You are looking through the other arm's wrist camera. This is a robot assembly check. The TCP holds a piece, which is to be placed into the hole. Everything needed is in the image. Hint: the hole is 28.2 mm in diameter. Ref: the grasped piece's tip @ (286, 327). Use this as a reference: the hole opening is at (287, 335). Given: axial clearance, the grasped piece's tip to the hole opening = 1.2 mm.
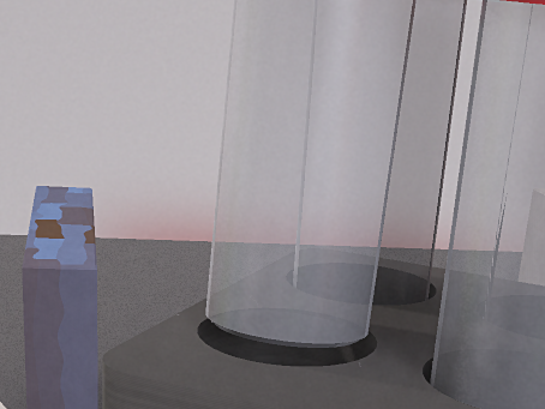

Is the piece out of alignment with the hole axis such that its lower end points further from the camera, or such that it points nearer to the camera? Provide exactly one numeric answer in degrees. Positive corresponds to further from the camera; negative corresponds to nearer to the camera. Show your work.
If it were straight, the piece would be seen about 72° from end-on
It's seen about 77° from end-on
Its top leans 77 - 72 = 5° further from the camera, so its lower end points nearer to the camera
So: -5

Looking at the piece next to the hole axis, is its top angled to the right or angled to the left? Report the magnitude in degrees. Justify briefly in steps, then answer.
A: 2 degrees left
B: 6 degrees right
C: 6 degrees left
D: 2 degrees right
Lower end at (286, 327)
30 mm back along its center line: (310, 128)
If it were straight, that would be at (301, 128)
The difference has a component of 8.7 px to the right
At about 6.89 px/mm, that's 8.7 / 6.89 = 1.3 mm
Its top leans asin(1.3 / 30) = 2° that way, so its lower end points to the left
So: D
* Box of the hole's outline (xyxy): [197, 307, 376, 366]
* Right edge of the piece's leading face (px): (359, 336)
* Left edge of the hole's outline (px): (197, 328)
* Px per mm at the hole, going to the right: 6.4
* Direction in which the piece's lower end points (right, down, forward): [-0.12, 0.93, 0.34]
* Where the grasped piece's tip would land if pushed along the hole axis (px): (286, 335)
